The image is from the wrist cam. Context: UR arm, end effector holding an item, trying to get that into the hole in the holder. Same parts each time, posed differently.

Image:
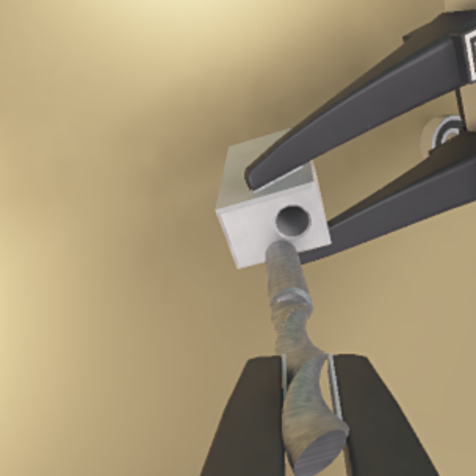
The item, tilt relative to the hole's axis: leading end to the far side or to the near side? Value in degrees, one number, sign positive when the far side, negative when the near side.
10
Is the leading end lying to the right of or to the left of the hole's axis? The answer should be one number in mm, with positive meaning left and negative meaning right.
4.4
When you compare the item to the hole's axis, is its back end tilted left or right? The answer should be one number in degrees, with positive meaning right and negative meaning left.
3
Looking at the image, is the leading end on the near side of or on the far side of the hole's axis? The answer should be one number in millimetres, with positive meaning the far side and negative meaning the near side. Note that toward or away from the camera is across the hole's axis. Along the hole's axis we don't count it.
9.9
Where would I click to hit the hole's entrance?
(292, 222)
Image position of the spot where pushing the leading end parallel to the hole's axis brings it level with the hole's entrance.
(281, 250)
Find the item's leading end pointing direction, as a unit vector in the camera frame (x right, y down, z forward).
[-0.05, -0.34, 0.94]

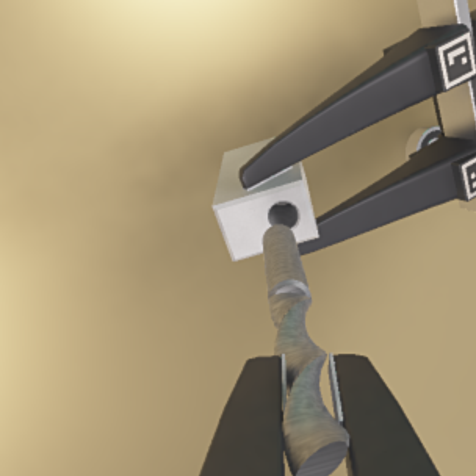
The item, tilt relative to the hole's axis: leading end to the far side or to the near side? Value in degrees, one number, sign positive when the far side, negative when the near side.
5
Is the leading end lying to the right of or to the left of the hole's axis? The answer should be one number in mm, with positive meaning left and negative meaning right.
2.1
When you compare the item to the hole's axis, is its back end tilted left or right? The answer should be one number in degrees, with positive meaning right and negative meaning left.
2
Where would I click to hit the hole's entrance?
(283, 217)
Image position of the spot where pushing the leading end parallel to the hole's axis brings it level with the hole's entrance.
(277, 217)
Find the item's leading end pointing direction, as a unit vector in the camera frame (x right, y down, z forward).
[-0.06, -0.40, 0.91]

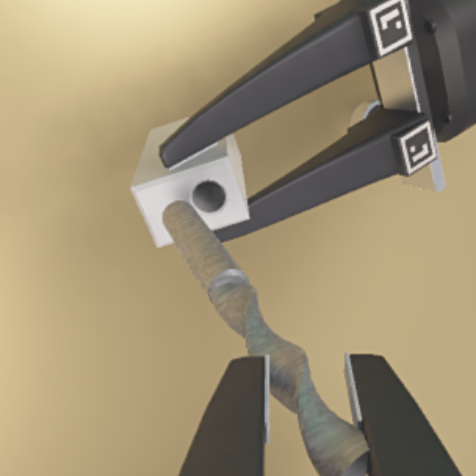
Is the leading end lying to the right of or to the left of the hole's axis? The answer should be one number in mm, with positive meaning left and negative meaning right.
9.3
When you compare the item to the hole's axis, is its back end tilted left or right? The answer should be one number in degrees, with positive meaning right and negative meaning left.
17
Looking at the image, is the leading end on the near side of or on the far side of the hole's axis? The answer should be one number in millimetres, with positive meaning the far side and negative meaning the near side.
2.0
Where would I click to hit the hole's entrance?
(208, 198)
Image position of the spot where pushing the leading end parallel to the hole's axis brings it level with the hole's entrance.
(180, 200)
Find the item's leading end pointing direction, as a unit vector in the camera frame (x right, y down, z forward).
[-0.39, -0.48, 0.79]

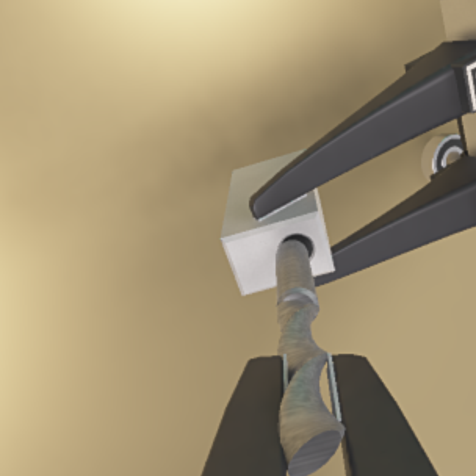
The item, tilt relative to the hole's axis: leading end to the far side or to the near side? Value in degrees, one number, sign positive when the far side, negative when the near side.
10
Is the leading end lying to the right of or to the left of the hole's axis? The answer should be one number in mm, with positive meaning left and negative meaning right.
1.7
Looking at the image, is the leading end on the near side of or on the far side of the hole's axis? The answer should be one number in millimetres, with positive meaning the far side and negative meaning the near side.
1.1
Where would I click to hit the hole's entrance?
(296, 250)
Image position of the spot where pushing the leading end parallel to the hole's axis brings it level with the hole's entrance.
(291, 253)
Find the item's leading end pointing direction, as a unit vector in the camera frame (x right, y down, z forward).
[-0.01, -0.34, 0.94]

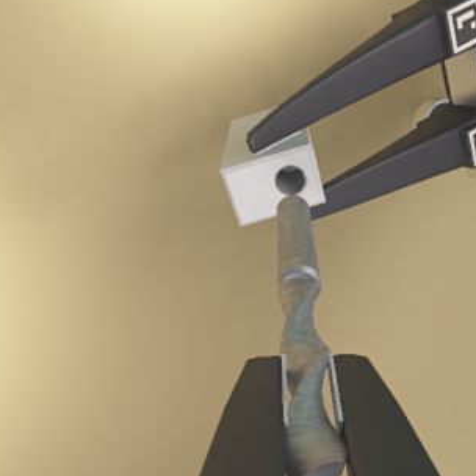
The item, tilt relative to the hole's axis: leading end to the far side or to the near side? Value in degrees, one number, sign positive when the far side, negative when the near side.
0
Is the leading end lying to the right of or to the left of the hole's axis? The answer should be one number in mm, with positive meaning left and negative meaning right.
0.0
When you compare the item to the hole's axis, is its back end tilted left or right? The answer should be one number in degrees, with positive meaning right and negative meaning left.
0
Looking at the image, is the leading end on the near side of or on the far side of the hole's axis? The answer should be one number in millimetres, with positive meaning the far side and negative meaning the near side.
0.0
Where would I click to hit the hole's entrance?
(290, 181)
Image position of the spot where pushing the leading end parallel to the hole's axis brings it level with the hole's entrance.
(290, 181)
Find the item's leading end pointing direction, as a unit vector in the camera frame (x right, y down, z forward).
[-0.02, -0.51, 0.86]

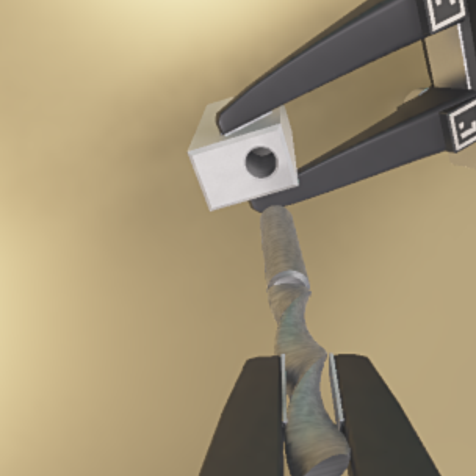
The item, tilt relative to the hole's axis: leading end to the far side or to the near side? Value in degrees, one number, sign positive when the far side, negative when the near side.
2
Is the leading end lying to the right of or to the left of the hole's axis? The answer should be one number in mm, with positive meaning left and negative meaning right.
-5.3
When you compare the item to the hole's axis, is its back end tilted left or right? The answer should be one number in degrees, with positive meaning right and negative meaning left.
3
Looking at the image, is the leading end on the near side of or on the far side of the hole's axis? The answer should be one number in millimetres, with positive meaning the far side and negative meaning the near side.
11.7
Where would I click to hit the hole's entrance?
(260, 163)
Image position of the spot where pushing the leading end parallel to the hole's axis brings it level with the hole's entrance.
(275, 195)
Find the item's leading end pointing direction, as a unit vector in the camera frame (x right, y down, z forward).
[-0.07, -0.47, 0.88]

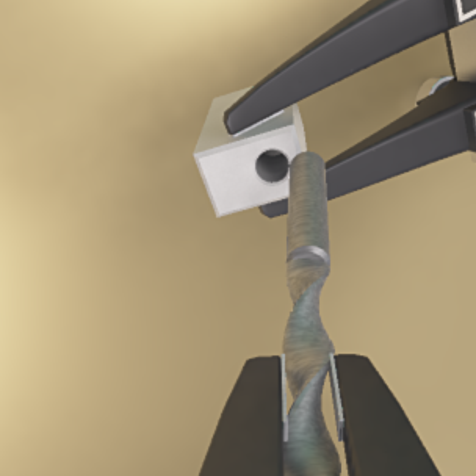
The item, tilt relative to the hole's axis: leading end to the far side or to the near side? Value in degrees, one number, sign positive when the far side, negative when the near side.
-8
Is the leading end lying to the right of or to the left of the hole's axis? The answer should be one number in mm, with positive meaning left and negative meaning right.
-11.1
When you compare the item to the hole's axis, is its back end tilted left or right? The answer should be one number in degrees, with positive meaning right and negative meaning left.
-3
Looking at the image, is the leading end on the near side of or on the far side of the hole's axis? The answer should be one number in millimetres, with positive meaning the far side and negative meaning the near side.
-2.5
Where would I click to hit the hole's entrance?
(272, 167)
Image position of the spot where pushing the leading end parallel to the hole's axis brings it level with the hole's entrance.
(306, 157)
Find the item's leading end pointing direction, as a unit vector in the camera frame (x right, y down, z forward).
[0.03, -0.66, 0.75]

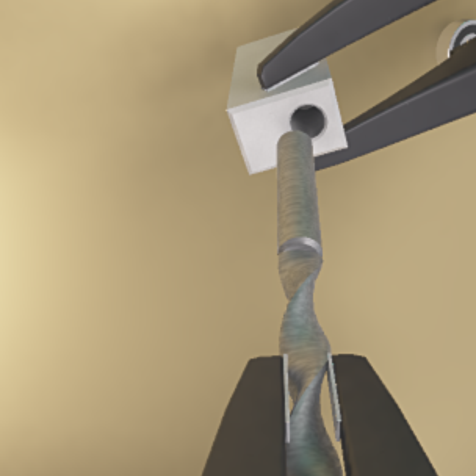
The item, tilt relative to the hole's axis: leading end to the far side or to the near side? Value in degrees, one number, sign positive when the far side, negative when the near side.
-8
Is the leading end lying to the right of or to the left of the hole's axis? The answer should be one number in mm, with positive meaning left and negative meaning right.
4.7
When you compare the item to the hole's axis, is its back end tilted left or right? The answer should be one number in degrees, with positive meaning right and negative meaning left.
-1
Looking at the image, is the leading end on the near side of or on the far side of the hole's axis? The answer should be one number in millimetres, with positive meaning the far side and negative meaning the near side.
1.4
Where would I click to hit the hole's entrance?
(307, 123)
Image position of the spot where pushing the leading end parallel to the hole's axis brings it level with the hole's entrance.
(293, 129)
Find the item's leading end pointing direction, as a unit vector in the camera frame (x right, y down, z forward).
[-0.01, -0.72, 0.70]
